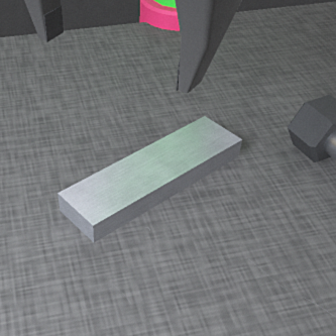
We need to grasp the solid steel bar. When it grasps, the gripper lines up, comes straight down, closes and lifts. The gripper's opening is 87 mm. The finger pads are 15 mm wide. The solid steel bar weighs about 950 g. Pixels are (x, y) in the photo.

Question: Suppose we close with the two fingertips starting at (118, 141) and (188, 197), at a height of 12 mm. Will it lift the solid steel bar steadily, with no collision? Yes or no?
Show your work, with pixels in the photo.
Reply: Way in: clear.
The fingers overlap it by 7 mm from their tips.
Width at the pads: 42 mm
Once gripped, the pads press on it head-on.
Weight: about 950 g
Center of mass: (154, 173), 1 mm horizontally from the middle of where it's gripped
The pads can hold that.
Answer: Yes
